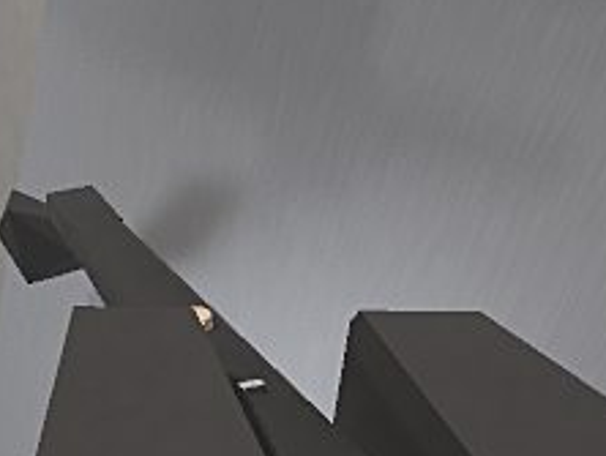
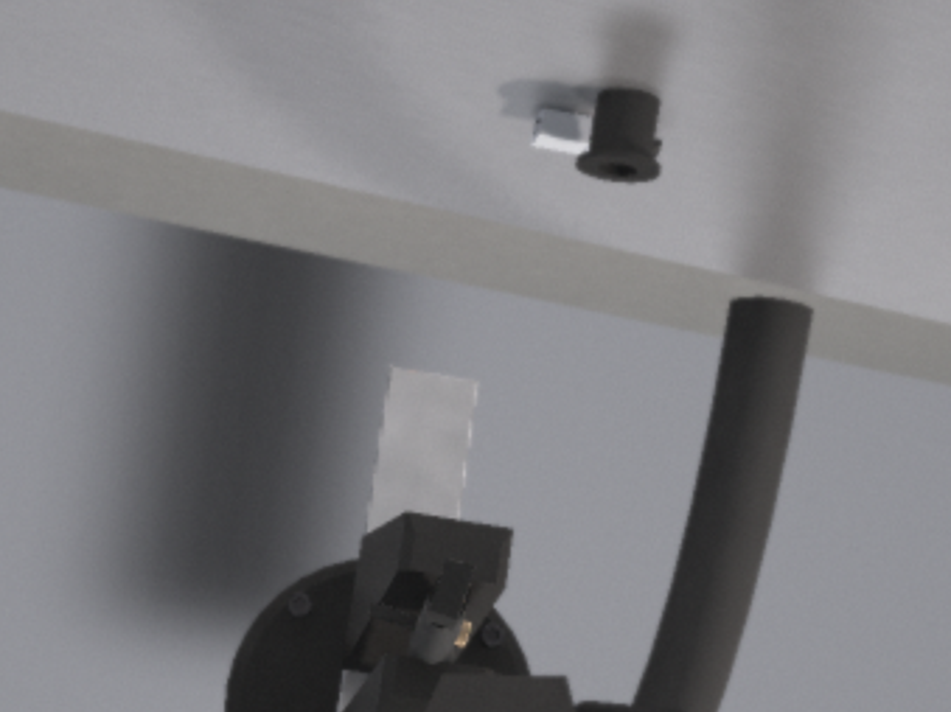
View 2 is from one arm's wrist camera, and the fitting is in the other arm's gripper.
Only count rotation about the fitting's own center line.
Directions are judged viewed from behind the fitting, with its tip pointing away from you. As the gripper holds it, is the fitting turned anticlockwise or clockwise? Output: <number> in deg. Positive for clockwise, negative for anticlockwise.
-10
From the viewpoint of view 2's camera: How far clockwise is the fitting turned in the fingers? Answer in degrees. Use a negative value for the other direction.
+10
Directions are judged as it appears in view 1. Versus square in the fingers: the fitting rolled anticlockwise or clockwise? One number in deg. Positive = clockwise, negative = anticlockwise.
-10
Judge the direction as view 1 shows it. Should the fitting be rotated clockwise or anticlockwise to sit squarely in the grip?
Clockwise
